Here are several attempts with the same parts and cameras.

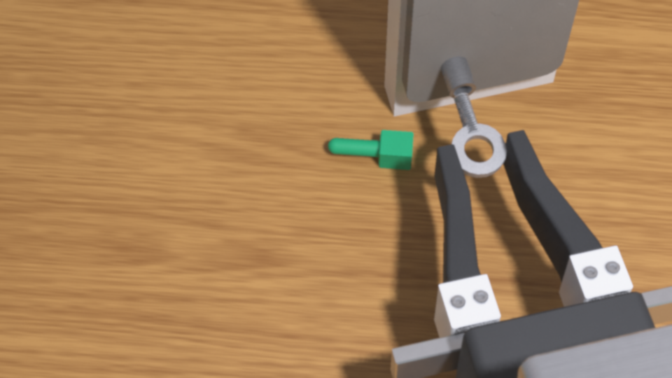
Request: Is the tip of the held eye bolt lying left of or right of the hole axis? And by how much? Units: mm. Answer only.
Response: Left, 1 mm
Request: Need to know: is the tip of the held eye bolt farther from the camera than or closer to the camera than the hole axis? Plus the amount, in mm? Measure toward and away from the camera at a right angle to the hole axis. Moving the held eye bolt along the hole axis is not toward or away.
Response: Closer, 1 mm
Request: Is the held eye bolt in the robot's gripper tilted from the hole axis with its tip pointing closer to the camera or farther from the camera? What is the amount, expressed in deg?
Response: Closer, 6 deg
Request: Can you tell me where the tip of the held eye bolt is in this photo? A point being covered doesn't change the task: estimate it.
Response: [460, 96]
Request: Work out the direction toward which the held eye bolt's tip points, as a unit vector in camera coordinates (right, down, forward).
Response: [-0.25, -0.90, 0.35]
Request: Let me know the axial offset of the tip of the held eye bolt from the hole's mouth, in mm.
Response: 2 mm

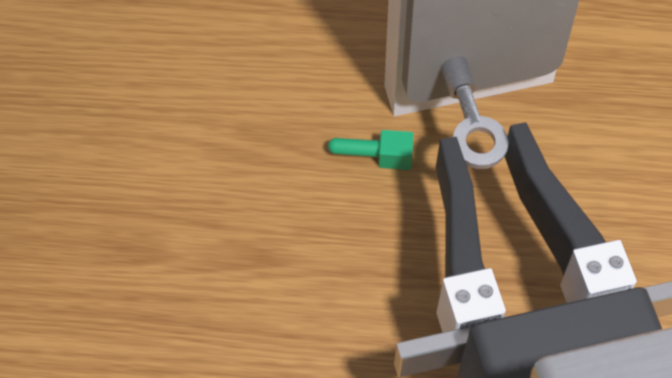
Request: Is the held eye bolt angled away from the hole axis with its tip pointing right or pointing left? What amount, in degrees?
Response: Right, 1 deg
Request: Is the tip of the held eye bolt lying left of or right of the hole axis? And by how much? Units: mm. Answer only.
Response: 0 mm
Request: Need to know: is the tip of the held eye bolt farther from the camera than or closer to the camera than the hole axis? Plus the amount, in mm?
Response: Closer, 2 mm
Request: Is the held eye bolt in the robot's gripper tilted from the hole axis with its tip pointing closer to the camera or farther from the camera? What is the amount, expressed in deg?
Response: Closer, 3 deg
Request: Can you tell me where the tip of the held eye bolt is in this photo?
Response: [463, 89]
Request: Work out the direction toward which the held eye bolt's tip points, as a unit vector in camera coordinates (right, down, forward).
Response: [-0.23, -0.88, 0.40]
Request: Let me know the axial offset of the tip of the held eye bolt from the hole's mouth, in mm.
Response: 0 mm

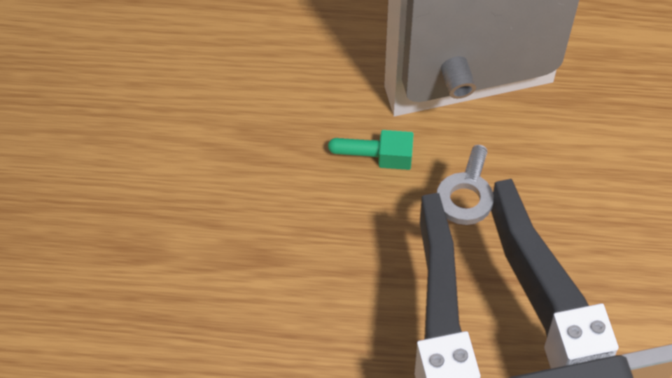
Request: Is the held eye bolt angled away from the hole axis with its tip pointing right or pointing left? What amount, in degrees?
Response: Right, 28 deg
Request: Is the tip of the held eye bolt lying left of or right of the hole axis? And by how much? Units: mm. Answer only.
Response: Left, 1 mm
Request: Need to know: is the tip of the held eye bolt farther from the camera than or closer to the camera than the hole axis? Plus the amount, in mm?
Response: Farther, 1 mm
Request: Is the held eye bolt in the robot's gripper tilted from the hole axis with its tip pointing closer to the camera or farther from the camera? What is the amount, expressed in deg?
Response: Farther, 15 deg
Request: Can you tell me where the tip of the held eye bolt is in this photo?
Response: [480, 149]
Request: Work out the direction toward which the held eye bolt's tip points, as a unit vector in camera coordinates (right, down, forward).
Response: [0.29, -0.79, 0.54]
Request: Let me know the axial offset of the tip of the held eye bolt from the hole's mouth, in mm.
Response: 25 mm

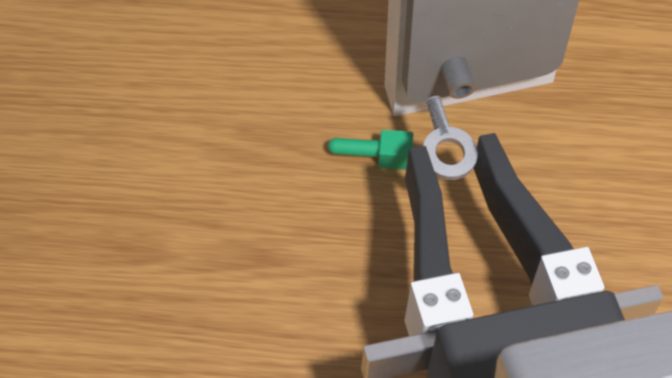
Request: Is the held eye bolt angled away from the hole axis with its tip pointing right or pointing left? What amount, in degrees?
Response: Right, 2 deg
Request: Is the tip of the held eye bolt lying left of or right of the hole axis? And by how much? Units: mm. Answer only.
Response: Left, 12 mm
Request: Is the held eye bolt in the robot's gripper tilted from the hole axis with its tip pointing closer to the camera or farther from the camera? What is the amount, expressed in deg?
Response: Closer, 5 deg
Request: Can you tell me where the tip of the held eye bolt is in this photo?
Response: [433, 99]
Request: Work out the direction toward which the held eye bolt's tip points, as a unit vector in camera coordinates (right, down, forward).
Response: [-0.23, -0.90, 0.37]
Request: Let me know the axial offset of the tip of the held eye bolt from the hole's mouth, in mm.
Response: 0 mm
